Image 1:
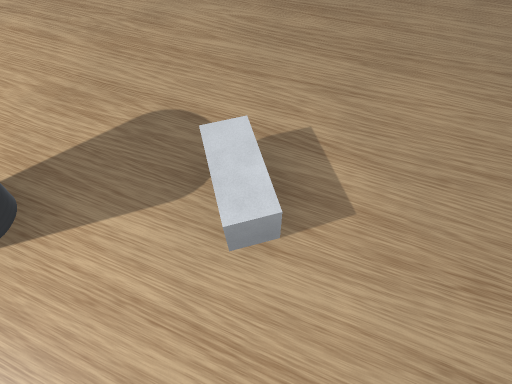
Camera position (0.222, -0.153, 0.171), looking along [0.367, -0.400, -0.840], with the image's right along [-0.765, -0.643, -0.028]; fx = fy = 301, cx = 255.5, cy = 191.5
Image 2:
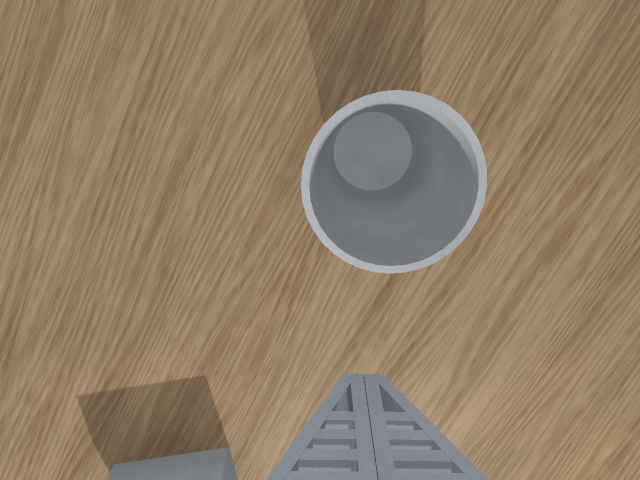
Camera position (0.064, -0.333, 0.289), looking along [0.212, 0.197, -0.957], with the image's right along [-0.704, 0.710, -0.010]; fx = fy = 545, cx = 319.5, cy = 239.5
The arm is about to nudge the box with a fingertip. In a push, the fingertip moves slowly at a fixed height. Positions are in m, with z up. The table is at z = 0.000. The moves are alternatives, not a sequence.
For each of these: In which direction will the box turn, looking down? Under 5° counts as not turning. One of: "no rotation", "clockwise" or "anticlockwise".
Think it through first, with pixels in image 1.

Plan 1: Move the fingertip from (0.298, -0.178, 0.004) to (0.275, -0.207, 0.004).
Center of mass: (238, 180)
Path: (192, 249) to (254, 237)
Looking along the push, its line passes 0.035 m right of the center of mass.
Pushing on the right turns it counterclockwise.
Answer: anticlockwise

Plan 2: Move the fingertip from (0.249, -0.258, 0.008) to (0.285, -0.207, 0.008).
Center of mass: (238, 180)
Path: (338, 200) to (241, 225)
Looking along the push, its line passes 0.026 m left of the center of mass.
Pushing on the left turns it clockwise.
Answer: clockwise

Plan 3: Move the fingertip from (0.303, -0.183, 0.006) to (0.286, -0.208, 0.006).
Center of mass: (238, 180)
Path: (193, 236) to (241, 224)
Looking along the push, its line passes 0.025 m right of the center of mass.
Pushing on the right turns it counterclockwise.
Answer: anticlockwise

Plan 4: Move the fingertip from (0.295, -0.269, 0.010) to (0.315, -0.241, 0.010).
Center of mass: (238, 180)
Path: (289, 152) to (241, 163)
Looking along the push, its line passes 0.018 m right of the center of mass.
Pushing on the right turns it counterclockwise.
Answer: anticlockwise
